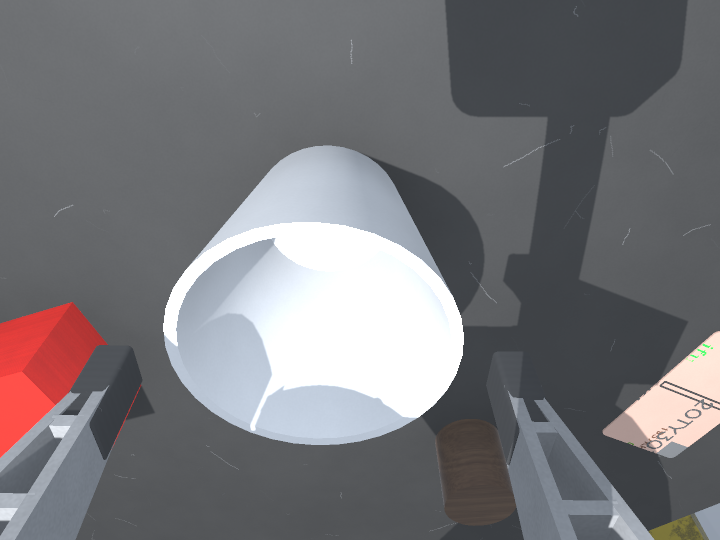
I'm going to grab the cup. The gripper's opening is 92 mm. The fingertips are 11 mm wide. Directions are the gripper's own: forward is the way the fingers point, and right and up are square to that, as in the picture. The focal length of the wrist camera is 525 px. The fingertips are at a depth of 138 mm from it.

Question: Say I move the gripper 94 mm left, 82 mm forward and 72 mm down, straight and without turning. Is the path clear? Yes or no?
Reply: No
